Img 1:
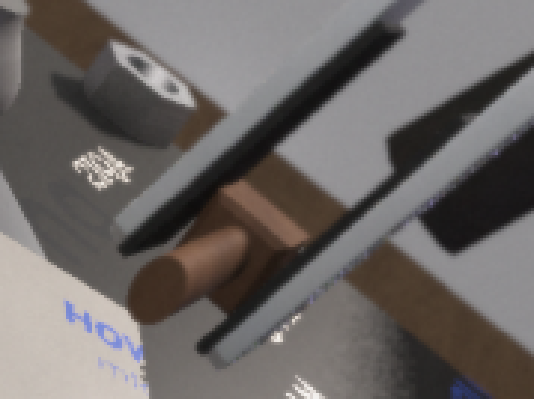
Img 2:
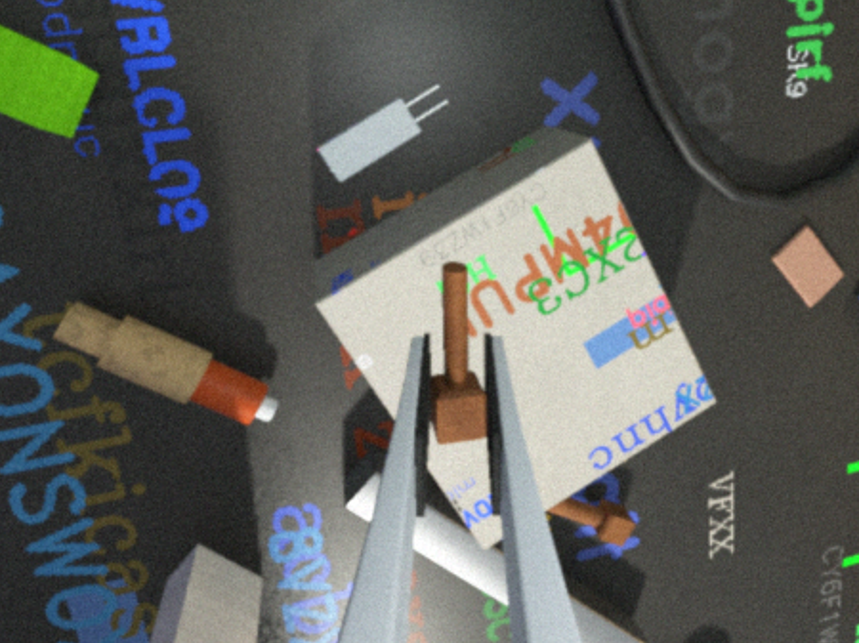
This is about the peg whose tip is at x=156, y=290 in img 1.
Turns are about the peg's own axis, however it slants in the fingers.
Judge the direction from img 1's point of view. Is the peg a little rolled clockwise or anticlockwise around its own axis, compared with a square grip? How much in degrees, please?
11° anticlockwise
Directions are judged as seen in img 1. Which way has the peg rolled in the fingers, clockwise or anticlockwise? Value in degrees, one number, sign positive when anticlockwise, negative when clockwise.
+11
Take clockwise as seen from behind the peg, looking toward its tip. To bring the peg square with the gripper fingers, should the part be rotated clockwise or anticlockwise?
Anticlockwise
